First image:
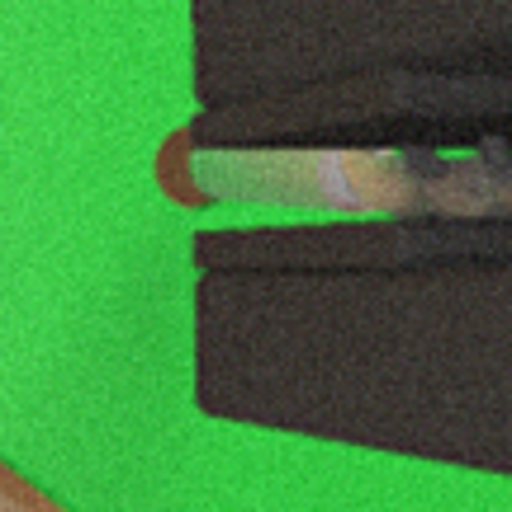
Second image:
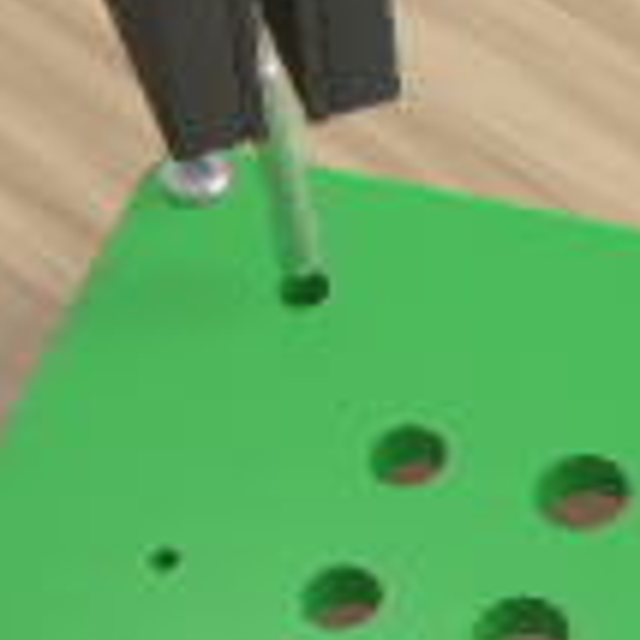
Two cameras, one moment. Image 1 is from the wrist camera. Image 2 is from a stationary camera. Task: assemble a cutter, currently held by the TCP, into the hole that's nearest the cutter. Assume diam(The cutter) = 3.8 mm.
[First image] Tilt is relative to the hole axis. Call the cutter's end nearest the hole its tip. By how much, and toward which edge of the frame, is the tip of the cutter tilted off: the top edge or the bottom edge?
2° toward the top edge
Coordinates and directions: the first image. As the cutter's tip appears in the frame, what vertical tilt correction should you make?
Tip tilted down
